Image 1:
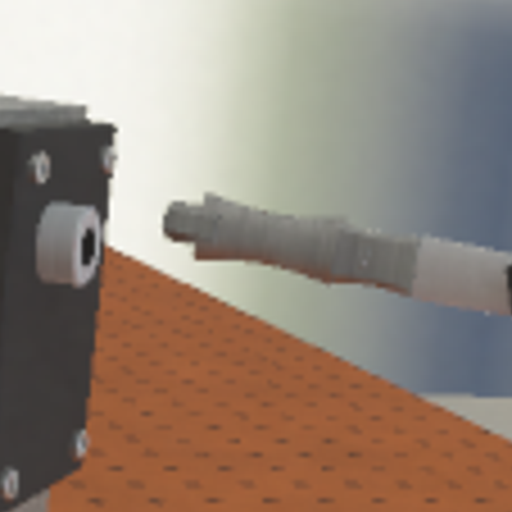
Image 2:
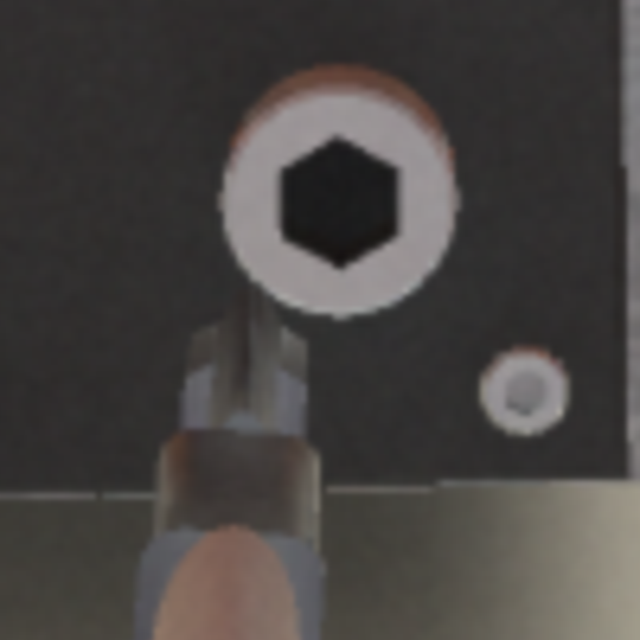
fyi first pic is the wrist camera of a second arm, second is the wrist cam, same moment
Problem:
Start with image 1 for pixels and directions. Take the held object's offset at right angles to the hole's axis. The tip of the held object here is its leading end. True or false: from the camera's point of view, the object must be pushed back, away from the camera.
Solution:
False
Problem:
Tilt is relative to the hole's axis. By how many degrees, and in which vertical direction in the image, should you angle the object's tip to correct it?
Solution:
3° down
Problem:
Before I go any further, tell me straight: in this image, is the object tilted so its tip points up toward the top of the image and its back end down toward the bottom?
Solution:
Yes
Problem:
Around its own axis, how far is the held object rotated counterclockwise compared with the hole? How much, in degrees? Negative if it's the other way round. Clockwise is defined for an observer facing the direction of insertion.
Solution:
-6
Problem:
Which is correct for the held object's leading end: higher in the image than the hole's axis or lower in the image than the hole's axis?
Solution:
higher
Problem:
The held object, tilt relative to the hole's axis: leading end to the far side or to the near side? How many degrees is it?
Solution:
1° to the far side
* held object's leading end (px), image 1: (168, 219)
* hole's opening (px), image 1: (88, 246)
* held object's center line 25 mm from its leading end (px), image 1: (329, 250)
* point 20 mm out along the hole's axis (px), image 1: (217, 266)
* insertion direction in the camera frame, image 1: [-0.96, -0.14, 0.22]
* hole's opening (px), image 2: (339, 203)
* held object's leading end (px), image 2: (246, 369)
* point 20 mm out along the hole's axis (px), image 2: (334, 310)
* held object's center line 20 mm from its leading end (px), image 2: (237, 497)
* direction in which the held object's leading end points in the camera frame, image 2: [-0.05, -0.09, 0.99]
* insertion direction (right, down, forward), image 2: [-0.03, -0.13, 0.99]
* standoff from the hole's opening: 10.6 mm
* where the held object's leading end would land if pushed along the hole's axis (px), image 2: (256, 308)
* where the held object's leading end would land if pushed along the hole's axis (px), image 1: (101, 209)
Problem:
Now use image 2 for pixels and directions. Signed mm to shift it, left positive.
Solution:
-4.1 mm
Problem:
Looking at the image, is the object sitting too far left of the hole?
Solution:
Yes
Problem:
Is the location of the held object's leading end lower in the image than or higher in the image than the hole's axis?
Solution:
lower
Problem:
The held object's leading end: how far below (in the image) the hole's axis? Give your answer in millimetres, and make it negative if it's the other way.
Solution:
5.3
